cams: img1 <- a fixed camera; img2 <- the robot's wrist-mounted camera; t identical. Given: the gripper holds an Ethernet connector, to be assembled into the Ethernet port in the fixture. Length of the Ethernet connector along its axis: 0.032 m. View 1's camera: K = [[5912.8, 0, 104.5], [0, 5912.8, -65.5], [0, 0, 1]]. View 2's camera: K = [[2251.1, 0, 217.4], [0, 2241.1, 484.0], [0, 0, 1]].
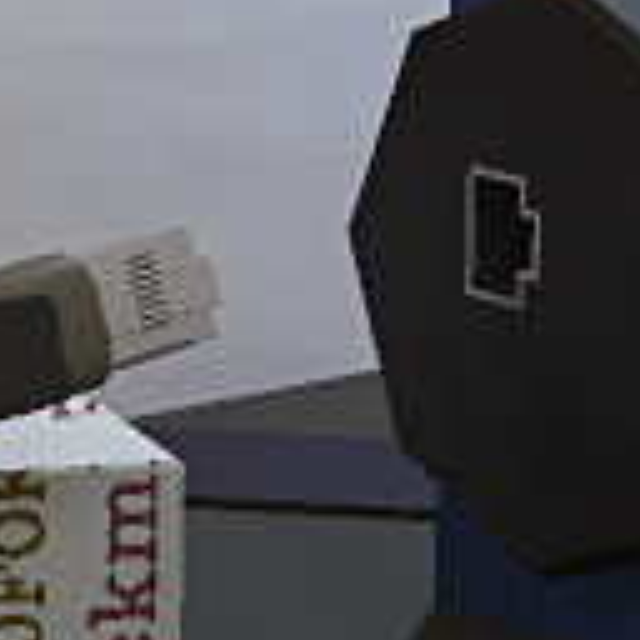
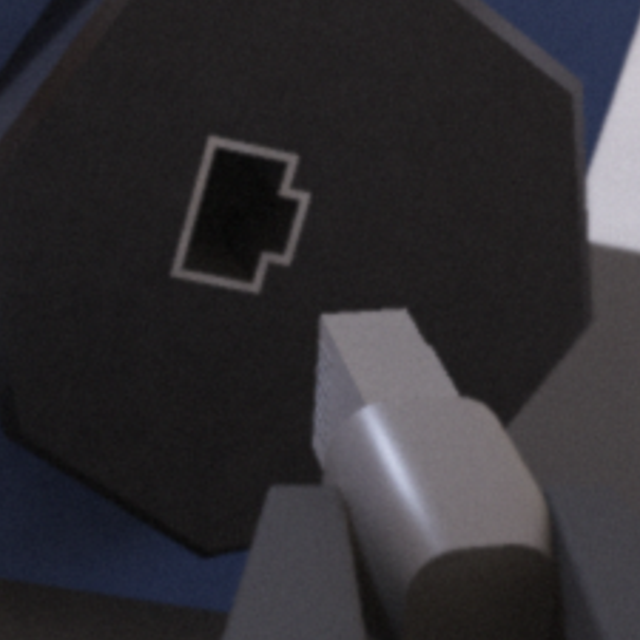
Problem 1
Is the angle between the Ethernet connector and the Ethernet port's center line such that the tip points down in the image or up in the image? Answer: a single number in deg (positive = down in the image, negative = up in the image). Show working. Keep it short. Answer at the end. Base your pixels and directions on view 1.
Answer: Tip at (184, 283)
10 mm back along its center line: (107, 308)
If it were straight, that would be at (106, 294)
The difference has a component of 13.7 px down in the image
At about 10.09 px/mm, that's 13.7 / 10.09 = 1.4 mm
Its tail end leans asin(1.4 / 10) = 8° that way, so its tip points up in the image
Answer: -8
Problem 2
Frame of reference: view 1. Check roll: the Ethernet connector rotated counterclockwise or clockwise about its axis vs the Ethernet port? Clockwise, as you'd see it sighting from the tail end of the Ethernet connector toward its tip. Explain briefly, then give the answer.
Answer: Across its tip, its midline runs from (169, 227) to (198, 338)
Matched to the Ethernet port, that would run from (179, 227) to (188, 338)
So it's rolled about 16° counterclockwise
Answer: Counterclockwise
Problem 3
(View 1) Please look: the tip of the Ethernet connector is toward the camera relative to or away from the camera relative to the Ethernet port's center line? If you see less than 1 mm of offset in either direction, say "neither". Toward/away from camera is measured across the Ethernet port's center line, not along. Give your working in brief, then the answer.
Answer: View 1: tip at (184, 283), Ethernet port at (495, 236)
View 2: tip at (357, 377), Ethernet port at (234, 215)
Let g be the gap along the axis, d the offset away from view 1's camera, and s the offset downward in view 1
s ≈ -0.1 mm
In view 1 it looks 31.6 mm out along the axis: 0.75 g + 0.66 d = 31.6
In view 2 it looks 15.6 mm out along the axis: 0.37 g - 0.54 d + 0.76 s = 15.6
Solving: g = 42.2 mm, d = -0.1 mm
Answer: neither
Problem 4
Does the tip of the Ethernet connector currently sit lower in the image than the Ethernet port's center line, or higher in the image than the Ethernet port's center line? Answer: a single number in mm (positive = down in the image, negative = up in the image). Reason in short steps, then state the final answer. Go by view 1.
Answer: Tip at (184, 283), Ethernet port at (495, 236)
Gap along the axis ≈ 42.3 mm
Pushed straight in, it lands at (496, 235)
Its miss has a component of 1.0 px up in the image
Scale that way ≈ 9.57 px/mm
Offset = 1.0 / 9.57 = 0.1 mm
Answer: -0.1
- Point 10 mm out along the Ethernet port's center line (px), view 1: (424, 247)
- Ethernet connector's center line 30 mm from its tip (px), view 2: (469, 597)
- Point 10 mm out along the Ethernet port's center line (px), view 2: (259, 248)
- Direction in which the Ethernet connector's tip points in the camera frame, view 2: [-0.19, -0.53, 0.83]
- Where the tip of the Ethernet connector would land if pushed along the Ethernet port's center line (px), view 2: (235, 214)
